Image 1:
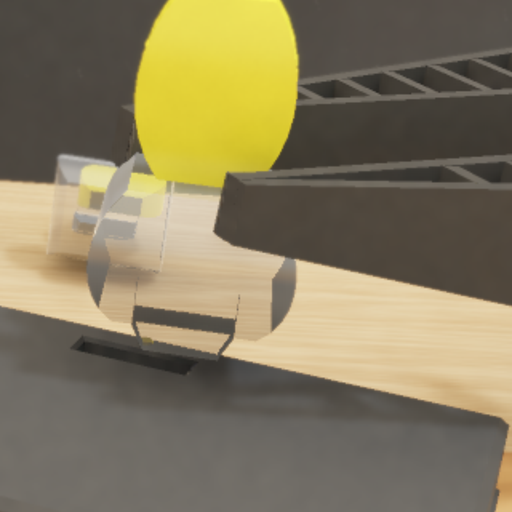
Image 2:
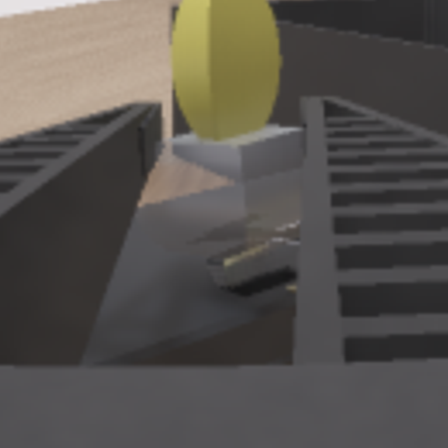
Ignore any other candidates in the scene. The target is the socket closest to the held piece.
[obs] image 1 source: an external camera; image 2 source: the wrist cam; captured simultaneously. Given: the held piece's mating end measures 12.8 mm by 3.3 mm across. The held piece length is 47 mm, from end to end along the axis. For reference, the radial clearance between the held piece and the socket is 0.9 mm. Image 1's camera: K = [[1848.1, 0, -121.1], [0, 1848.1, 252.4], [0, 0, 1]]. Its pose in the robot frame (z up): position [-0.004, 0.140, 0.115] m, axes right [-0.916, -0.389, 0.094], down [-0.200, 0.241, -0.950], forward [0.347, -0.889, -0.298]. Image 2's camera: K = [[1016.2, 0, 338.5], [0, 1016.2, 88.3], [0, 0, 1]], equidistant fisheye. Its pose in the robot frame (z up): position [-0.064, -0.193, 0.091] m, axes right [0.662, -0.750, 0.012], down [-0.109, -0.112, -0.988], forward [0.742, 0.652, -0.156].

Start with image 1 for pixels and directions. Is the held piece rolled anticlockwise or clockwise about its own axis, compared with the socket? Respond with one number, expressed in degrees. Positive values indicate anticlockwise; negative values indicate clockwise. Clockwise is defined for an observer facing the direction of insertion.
12
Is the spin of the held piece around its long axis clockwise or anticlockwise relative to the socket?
anticlockwise
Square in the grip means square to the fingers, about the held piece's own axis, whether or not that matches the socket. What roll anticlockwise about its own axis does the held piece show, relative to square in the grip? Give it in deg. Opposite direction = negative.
-31
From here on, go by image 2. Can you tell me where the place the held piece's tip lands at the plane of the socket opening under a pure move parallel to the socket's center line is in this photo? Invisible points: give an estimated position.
(241, 289)
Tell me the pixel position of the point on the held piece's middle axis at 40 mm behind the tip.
(225, 25)
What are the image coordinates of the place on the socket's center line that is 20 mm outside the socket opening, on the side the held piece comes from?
(266, 161)
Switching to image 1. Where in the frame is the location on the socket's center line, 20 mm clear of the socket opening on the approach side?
(155, 206)
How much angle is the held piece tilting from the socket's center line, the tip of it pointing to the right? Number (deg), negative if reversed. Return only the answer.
1
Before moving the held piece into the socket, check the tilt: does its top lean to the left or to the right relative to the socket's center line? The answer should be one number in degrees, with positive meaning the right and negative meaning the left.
-1
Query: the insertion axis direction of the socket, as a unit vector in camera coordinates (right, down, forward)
[-0.09, 0.95, 0.30]
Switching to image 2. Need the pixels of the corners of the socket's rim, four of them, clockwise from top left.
(223, 287), (287, 266), (309, 273), (245, 295)
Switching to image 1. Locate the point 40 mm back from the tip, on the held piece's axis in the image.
(222, 47)
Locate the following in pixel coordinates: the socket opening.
(133, 355)
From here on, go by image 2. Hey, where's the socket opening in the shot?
(267, 280)
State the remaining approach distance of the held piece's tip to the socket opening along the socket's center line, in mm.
1.9 mm
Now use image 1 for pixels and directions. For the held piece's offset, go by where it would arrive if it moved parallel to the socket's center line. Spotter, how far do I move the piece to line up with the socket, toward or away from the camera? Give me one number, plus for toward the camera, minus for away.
-1.2 mm
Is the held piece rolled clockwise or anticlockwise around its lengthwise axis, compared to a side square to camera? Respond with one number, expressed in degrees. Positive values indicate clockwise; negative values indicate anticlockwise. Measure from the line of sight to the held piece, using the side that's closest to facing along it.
0
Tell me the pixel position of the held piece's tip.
(179, 351)
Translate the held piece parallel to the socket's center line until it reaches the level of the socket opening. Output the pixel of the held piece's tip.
(177, 365)
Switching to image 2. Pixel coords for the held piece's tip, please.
(241, 278)
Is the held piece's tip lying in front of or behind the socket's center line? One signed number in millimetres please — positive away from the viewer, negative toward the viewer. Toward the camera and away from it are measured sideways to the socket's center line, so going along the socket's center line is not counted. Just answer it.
-4.0
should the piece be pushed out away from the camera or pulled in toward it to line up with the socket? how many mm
pushed out away from the camera, 4.0 mm
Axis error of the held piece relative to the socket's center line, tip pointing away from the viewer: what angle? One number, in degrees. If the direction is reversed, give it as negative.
-3
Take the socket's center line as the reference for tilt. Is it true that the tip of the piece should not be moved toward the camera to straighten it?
Yes
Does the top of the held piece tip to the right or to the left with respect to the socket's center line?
left
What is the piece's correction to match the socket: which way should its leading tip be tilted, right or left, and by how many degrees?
Left, 3 degrees
